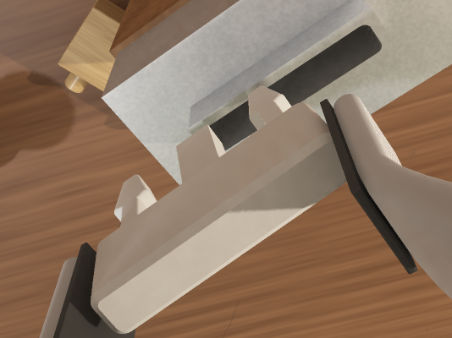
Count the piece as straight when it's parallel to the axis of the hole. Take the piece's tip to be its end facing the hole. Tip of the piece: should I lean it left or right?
Right.
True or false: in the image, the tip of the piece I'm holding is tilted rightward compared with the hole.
False
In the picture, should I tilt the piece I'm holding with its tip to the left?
No
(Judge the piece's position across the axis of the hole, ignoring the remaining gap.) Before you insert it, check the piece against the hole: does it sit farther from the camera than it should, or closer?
Farther
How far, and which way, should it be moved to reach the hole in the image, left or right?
18 mm right
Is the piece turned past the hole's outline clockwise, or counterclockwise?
clockwise
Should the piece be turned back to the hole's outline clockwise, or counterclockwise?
counterclockwise
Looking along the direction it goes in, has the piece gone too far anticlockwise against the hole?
No
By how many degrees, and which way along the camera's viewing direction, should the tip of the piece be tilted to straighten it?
9° toward the camera
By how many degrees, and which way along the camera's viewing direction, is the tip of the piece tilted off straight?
9° away from the camera
